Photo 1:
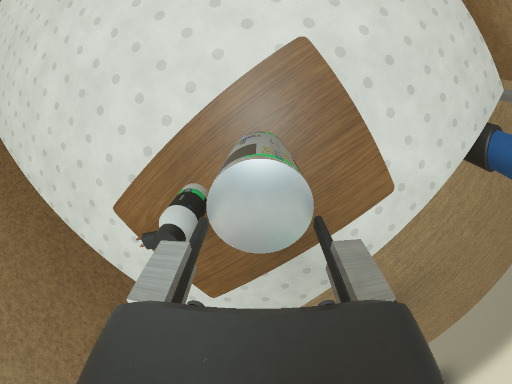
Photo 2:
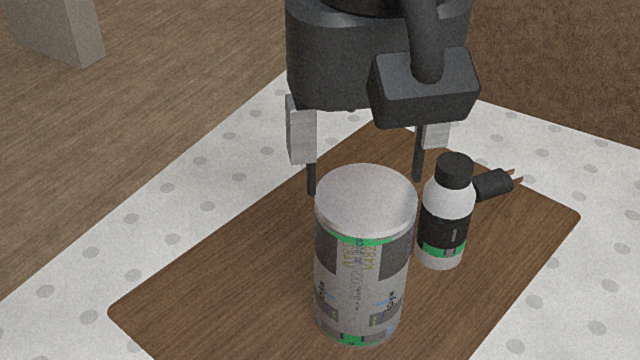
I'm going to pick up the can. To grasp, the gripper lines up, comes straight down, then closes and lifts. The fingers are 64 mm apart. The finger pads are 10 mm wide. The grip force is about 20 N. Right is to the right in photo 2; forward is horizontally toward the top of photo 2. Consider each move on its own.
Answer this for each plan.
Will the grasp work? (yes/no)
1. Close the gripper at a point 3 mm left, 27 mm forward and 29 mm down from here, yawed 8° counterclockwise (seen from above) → no
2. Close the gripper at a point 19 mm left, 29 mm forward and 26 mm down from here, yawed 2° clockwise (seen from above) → no
